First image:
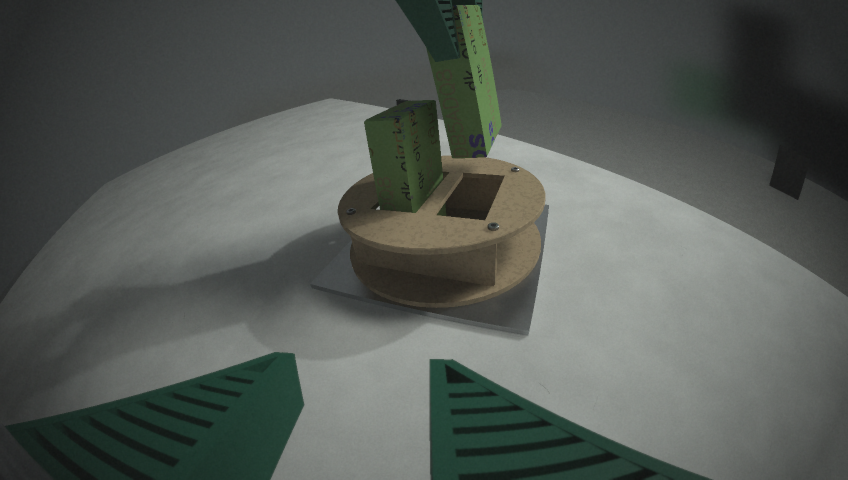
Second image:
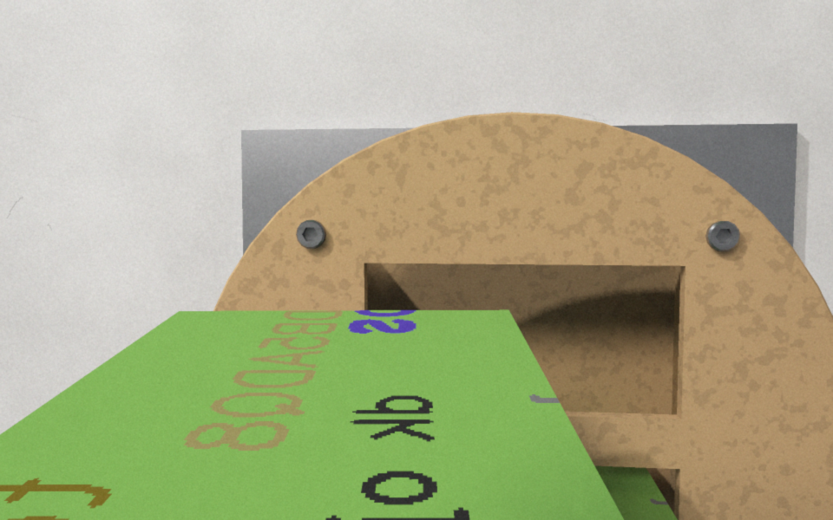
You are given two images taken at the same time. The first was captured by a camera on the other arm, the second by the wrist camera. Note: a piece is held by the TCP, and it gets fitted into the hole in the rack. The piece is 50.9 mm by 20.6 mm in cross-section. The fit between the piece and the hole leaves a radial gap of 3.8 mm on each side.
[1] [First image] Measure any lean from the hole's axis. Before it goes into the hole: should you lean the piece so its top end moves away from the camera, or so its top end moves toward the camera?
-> away
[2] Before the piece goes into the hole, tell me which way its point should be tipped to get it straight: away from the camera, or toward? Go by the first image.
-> Toward
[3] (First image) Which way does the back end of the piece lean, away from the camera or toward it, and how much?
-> Toward the camera, 4.4 degrees.
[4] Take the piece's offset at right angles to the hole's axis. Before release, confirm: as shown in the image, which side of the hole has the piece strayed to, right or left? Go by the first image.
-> Right
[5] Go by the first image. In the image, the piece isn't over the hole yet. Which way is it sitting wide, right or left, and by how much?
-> Right, 5.4 mm
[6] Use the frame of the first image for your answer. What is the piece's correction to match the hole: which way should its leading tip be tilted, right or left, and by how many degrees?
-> Left, 6.8 degrees
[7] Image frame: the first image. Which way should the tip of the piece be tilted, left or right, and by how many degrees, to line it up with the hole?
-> Left, 6.8 degrees
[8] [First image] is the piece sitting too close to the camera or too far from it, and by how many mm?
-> too far from the camera, 27.6 mm
